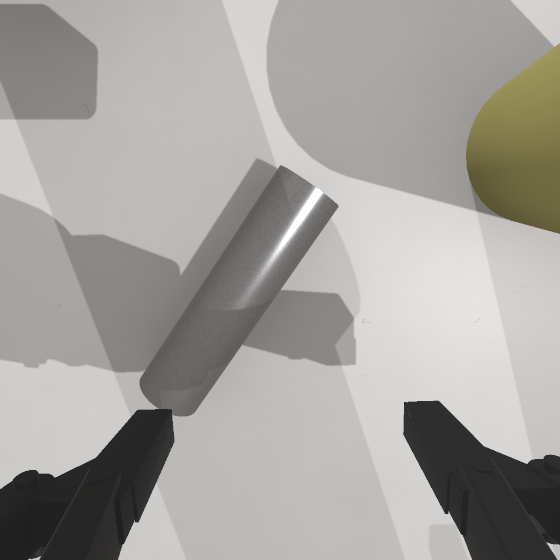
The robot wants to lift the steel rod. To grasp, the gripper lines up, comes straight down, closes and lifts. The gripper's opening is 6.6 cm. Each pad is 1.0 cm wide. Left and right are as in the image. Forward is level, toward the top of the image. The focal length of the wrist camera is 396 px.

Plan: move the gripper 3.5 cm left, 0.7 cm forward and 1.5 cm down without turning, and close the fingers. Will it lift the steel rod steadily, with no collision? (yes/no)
no

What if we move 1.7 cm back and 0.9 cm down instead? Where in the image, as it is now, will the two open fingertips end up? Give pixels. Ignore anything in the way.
(183, 456) and (391, 450)

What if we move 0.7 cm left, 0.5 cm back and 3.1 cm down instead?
(177, 390) and (358, 384)
